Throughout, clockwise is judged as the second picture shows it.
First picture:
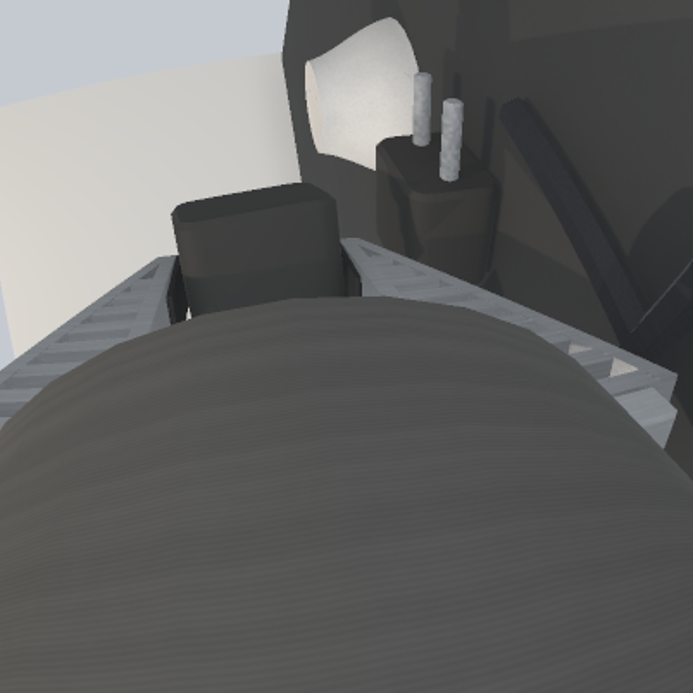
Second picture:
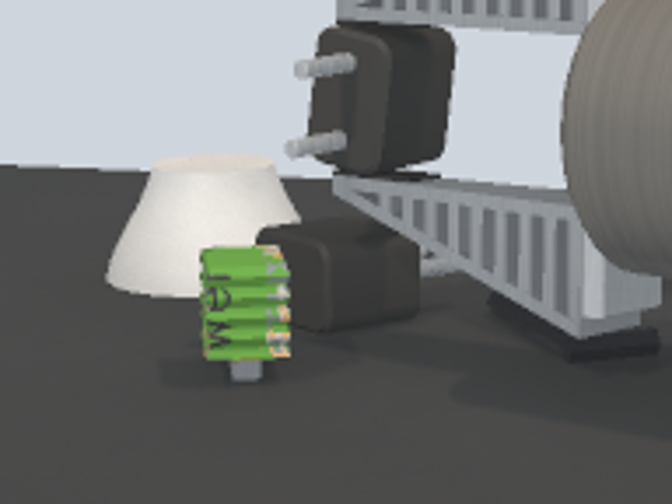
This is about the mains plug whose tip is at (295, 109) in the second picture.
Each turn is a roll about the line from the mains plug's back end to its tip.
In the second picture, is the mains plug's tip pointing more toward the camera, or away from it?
Toward

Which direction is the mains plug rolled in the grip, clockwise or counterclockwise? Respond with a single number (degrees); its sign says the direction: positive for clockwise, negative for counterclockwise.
9

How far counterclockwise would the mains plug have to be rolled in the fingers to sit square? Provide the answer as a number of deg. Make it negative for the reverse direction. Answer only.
9
